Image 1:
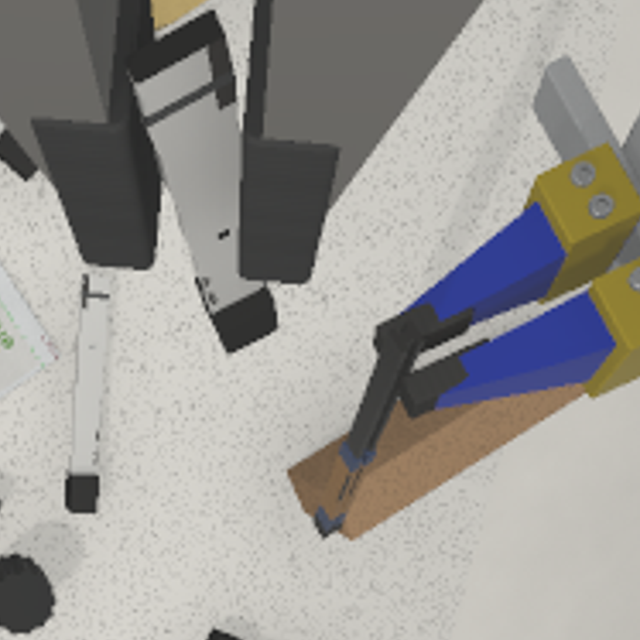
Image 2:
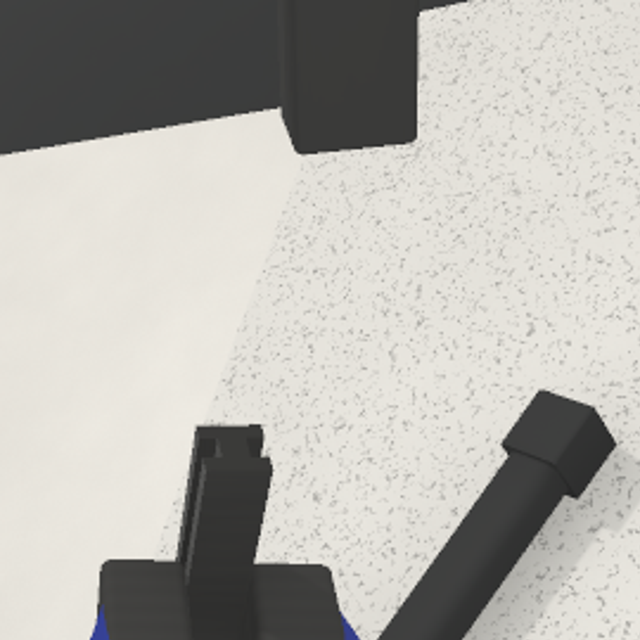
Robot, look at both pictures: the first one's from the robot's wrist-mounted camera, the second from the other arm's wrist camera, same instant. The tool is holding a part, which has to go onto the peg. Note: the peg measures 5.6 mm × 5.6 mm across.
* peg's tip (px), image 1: (406,336)
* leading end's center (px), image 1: (241,316)
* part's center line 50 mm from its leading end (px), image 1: (213,206)
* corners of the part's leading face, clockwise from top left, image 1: (202,304), (254,277), (279,329), (227,356)
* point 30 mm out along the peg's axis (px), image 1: (443,247)
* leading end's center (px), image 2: (346,129)
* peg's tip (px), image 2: (234,447)
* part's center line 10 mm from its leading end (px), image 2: (346,19)
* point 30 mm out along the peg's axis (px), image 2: (291,122)
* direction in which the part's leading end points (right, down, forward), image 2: [0.09, 0.81, 0.58]
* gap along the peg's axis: 11.4 mm
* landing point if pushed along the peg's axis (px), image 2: (325,233)
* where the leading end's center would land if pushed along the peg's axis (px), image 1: (239,346)

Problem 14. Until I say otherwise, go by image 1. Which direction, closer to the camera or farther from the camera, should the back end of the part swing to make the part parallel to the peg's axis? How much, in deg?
farther, 14.2°

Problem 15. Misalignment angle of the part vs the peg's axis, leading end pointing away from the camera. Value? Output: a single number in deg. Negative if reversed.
+14.2

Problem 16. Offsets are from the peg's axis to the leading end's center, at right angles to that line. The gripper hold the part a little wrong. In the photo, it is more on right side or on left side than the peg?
Left side

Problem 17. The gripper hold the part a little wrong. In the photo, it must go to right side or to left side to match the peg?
Right side

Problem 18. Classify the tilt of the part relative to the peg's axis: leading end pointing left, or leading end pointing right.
right

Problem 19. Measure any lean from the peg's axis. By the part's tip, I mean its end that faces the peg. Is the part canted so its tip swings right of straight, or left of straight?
Right

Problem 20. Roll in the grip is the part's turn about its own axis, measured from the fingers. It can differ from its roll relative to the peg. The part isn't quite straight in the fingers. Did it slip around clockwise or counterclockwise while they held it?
It slipped around counterclockwise, 31.1 degrees.

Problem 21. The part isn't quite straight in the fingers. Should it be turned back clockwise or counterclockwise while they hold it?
It should be turned back clockwise, 31.1 degrees.

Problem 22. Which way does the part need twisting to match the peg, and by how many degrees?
Counterclockwise, 3.8°

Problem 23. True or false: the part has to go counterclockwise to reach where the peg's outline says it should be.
True.

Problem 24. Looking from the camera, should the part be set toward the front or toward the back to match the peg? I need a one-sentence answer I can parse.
It should be set toward the back.

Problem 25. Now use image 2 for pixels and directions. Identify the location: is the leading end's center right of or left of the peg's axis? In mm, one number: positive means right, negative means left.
+4.4

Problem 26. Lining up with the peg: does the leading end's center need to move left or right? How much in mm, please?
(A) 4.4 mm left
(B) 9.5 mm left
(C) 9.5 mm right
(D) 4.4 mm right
A

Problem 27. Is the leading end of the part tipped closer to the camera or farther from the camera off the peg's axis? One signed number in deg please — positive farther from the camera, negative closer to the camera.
-8.7
